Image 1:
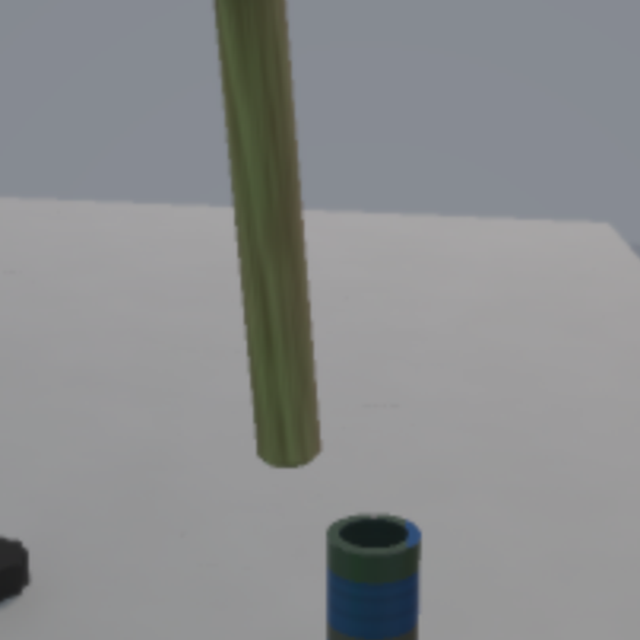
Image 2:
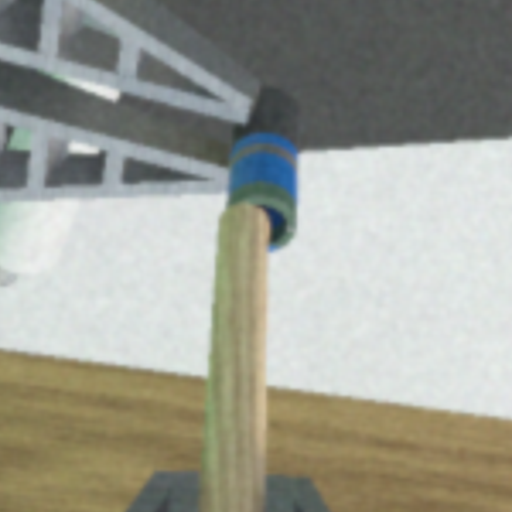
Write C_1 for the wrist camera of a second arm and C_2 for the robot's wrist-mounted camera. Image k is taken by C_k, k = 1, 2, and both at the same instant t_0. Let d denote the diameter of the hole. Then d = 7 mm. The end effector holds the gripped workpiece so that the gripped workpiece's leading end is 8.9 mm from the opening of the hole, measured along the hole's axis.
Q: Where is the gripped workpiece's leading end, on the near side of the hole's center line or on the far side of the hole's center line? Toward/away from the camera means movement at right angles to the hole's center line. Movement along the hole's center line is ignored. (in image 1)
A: Near side

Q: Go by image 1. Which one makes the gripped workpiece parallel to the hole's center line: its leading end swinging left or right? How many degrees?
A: Left, 4°

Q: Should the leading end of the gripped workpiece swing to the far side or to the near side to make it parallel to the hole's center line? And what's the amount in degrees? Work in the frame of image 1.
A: Far side, 1°
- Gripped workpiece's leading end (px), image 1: [290, 459]
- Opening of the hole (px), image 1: [373, 533]
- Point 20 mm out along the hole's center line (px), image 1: [377, 339]
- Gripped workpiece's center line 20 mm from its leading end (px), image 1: [271, 252]
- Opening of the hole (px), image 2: [260, 225]
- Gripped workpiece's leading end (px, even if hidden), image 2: [243, 220]
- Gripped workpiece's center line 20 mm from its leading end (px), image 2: [238, 329]
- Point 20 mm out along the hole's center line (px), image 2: [253, 336]
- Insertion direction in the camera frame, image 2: [0.05, -0.58, 0.81]
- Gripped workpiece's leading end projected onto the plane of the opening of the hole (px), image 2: [247, 173]
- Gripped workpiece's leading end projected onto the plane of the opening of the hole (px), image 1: [290, 544]

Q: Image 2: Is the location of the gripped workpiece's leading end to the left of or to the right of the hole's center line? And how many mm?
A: Left, 2 mm

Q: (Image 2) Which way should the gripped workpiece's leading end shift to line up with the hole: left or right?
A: Right
